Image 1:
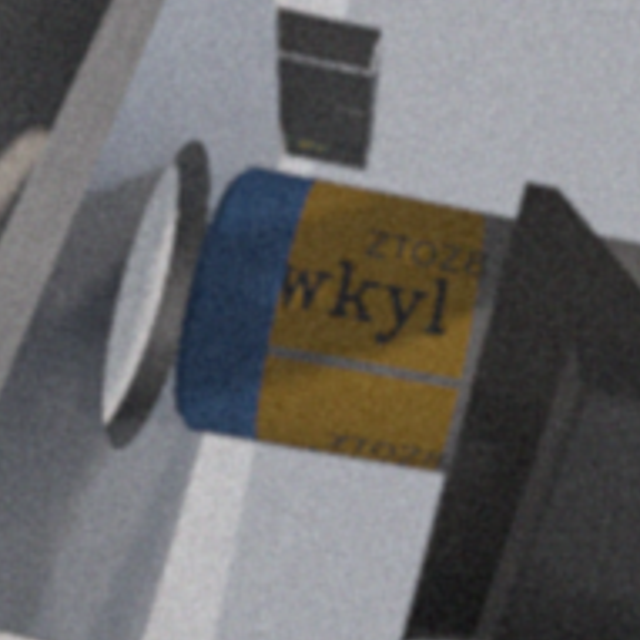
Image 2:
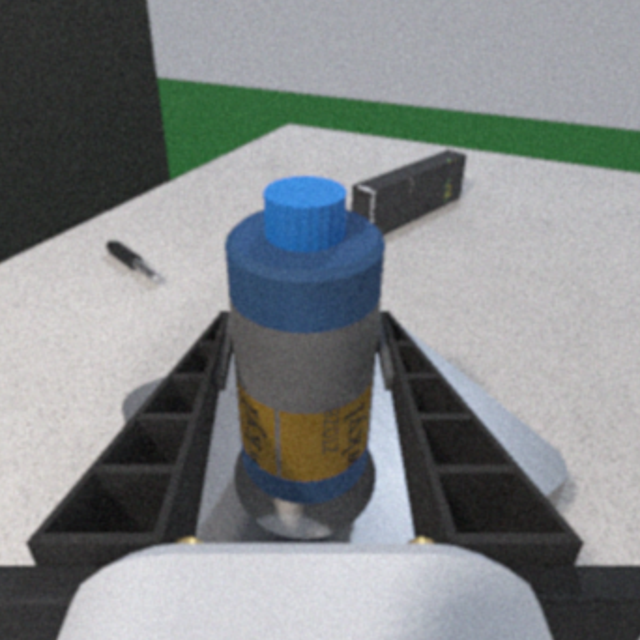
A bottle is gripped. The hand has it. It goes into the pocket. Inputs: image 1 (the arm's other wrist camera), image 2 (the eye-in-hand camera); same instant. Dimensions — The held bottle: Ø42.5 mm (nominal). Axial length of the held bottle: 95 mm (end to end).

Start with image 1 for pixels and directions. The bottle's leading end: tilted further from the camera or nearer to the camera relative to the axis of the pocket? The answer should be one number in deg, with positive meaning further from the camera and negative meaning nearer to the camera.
0

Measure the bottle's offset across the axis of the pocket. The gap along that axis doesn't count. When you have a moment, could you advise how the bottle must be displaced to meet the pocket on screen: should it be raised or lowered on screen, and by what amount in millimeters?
Lowered, 1.0 mm

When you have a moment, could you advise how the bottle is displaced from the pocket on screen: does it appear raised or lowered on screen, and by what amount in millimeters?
Raised, 1.0 mm

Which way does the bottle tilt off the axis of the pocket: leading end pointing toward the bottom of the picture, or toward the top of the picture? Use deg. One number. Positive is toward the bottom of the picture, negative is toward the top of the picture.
0

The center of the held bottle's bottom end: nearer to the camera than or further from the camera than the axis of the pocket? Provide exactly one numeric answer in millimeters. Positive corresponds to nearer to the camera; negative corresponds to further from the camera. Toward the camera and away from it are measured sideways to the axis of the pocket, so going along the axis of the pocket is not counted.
-1.2
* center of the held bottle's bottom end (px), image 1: [213, 292]
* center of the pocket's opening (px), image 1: [164, 290]
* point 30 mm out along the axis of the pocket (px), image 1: [352, 325]
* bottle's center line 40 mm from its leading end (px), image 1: [457, 338]
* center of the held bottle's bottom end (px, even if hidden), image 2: [304, 450]
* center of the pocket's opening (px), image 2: [305, 468]
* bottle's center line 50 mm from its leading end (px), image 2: [305, 332]
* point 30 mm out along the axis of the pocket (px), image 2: [305, 404]
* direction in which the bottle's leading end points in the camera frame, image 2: [0.00, 0.89, 0.46]
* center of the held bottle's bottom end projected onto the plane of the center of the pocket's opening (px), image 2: [304, 464]
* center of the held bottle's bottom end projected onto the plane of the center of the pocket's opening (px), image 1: [167, 284]

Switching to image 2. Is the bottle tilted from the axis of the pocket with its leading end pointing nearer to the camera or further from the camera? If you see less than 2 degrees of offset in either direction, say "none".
none
